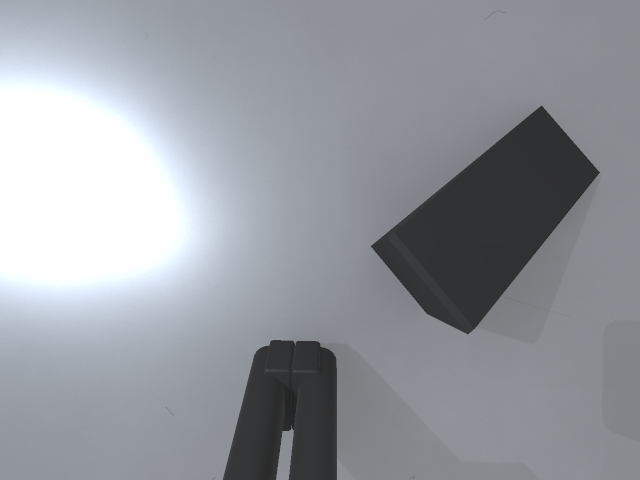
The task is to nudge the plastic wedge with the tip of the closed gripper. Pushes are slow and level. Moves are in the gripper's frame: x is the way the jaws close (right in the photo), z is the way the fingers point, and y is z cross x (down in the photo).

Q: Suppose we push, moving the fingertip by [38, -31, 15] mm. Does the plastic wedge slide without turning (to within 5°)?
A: Yes.
